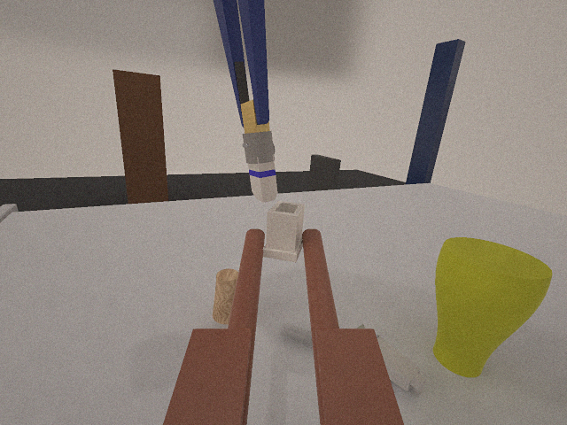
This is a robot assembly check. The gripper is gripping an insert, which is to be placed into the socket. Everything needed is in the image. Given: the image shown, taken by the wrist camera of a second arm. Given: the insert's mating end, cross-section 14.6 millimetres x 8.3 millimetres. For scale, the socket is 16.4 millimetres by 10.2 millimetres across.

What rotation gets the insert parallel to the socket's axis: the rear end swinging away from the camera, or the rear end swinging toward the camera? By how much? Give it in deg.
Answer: Toward, 1°

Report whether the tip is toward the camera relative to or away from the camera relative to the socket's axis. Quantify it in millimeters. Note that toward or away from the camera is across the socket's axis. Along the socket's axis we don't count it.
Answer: Toward, 6.1 mm

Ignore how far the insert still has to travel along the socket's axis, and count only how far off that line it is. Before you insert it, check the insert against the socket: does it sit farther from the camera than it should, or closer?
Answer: Closer

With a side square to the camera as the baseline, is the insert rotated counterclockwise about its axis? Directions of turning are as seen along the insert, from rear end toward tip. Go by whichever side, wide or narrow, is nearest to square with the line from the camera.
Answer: Yes

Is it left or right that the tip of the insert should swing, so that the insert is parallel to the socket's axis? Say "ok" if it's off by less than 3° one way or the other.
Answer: Left

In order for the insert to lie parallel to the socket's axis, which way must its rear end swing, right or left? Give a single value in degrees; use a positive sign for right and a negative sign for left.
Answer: 9

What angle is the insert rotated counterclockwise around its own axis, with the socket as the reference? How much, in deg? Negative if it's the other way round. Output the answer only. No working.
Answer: 40

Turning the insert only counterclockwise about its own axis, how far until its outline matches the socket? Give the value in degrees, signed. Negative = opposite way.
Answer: -40

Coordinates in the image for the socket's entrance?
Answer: (287, 207)

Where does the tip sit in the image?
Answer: (265, 199)

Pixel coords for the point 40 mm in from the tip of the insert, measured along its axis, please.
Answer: (255, 118)

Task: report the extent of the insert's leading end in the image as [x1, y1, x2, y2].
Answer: [256, 196, 274, 202]

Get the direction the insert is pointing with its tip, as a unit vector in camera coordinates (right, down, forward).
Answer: [0.10, 0.95, 0.30]

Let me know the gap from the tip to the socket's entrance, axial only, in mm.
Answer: 5.6 mm

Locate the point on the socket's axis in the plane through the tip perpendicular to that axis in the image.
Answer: (287, 197)

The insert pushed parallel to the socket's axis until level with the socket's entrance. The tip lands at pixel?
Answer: (264, 209)
